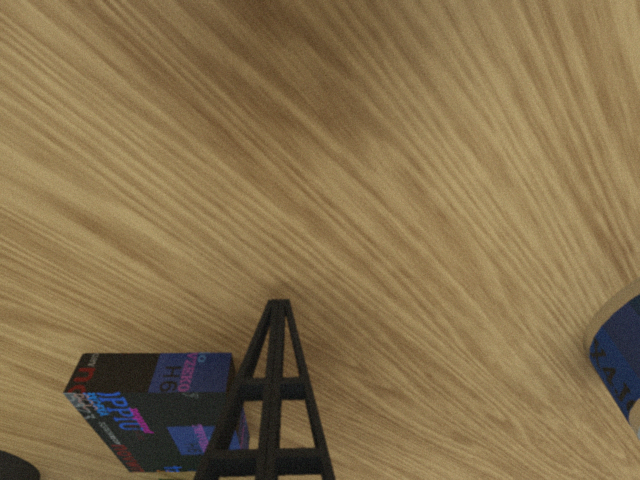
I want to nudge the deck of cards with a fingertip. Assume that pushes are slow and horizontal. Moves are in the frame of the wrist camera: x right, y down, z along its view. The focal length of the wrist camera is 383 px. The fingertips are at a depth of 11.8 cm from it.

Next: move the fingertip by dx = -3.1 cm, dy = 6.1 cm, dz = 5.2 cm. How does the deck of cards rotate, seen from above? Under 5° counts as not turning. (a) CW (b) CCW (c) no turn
c
